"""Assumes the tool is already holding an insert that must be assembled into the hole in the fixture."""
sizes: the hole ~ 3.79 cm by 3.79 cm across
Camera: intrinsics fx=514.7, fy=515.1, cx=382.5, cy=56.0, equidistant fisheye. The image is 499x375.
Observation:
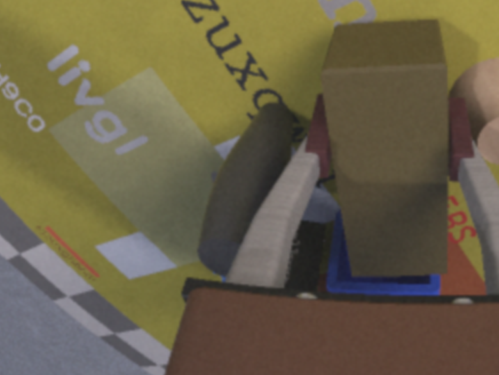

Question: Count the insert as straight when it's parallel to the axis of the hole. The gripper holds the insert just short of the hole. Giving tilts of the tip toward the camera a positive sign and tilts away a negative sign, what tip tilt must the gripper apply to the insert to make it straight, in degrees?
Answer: -3°
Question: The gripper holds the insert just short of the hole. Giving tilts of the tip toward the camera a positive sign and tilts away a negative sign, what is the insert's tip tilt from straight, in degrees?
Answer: +3°
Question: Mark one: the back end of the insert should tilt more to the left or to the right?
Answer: right
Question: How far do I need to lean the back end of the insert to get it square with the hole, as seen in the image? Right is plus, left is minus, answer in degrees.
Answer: 5°
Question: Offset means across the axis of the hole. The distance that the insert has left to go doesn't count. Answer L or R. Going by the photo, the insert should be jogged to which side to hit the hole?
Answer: L
